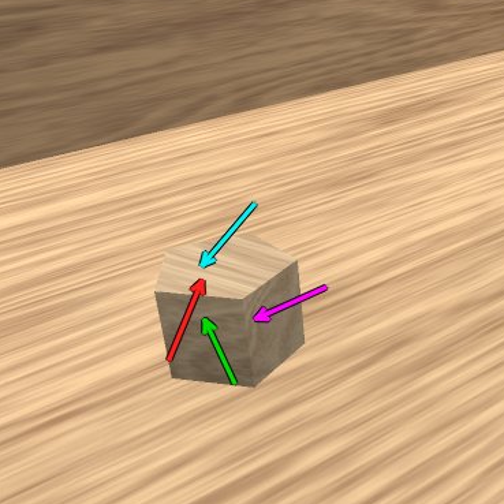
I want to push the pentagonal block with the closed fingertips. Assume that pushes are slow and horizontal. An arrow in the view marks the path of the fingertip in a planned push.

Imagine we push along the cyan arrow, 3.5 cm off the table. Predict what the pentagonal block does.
It slides, and turns counterclockwise by about 15° (seen from above).
